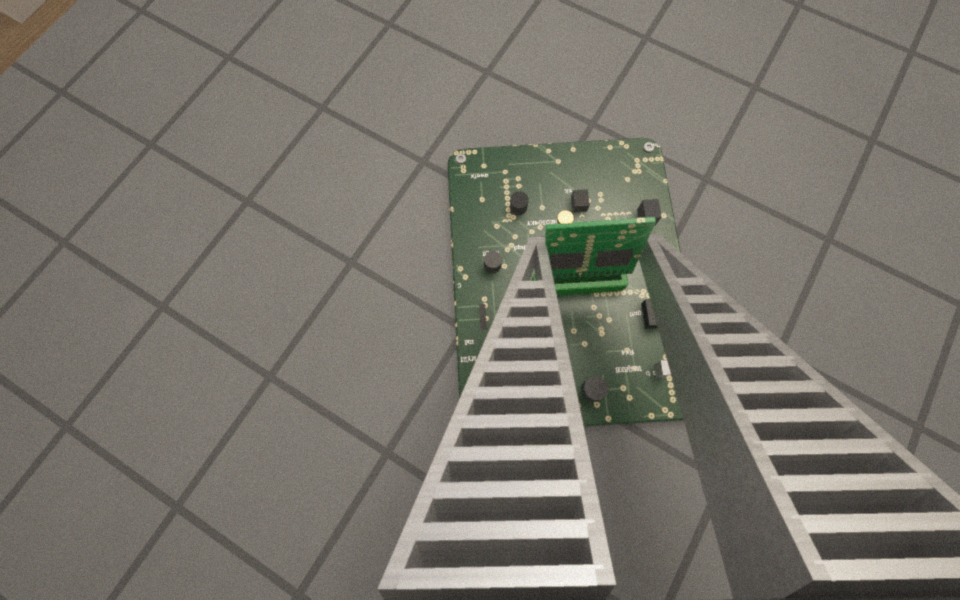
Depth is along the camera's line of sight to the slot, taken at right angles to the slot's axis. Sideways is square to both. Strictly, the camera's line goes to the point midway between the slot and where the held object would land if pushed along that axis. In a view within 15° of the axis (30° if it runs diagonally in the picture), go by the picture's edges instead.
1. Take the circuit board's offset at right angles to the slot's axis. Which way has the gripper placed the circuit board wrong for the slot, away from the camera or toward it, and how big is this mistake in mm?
Toward the camera, 1.9 mm.

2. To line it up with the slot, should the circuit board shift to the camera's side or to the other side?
the other side

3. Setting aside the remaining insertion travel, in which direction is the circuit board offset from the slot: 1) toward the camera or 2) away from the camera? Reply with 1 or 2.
1

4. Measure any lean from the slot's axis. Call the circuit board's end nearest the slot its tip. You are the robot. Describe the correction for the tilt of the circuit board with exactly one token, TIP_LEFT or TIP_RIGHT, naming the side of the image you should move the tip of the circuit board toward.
TIP_LEFT

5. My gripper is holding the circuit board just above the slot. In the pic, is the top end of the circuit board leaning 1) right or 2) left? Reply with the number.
2

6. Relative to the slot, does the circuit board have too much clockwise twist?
Yes.

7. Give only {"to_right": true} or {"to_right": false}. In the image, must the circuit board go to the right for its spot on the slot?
{"to_right": false}

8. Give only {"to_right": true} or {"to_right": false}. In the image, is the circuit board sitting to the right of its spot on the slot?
{"to_right": true}

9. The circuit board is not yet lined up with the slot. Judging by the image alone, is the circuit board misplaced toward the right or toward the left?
Toward the right
